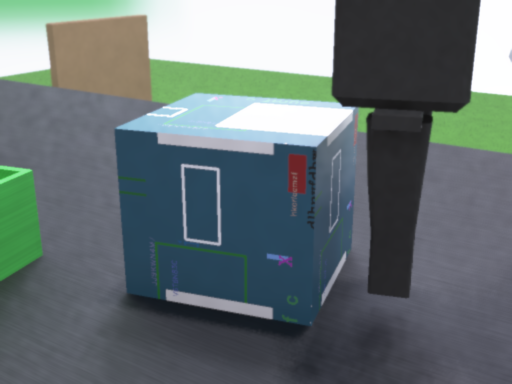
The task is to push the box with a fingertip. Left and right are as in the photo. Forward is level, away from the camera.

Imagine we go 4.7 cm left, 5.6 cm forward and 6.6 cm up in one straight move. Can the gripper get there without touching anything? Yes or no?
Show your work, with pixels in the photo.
Path of the gripper's tip: (389, 287) to (281, 113)
Height above the table: 1.2 cm to 7.9 cm
After 2.8 cm, a finger hits the box at (344, 118).
Answer: No
